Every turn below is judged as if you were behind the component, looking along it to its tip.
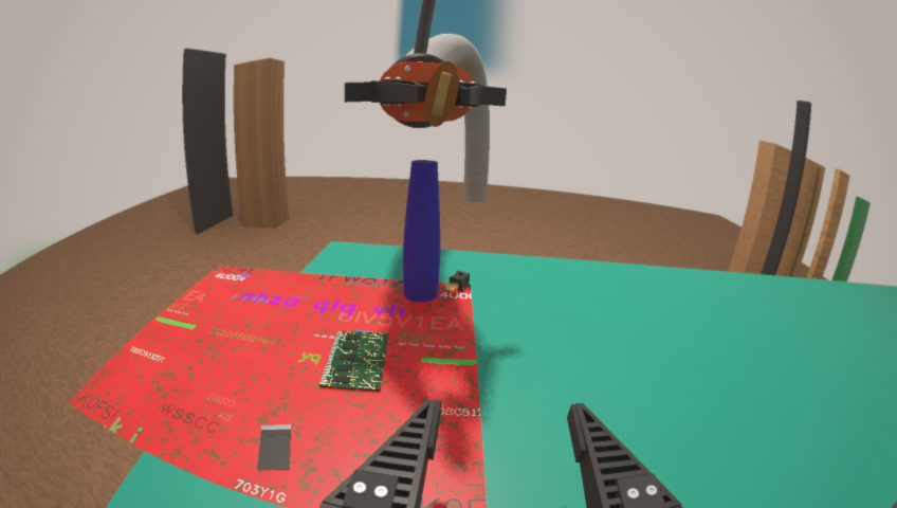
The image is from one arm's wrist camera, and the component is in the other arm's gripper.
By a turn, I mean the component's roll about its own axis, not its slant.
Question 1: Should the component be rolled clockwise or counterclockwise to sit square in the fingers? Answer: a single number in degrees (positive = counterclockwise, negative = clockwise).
-10
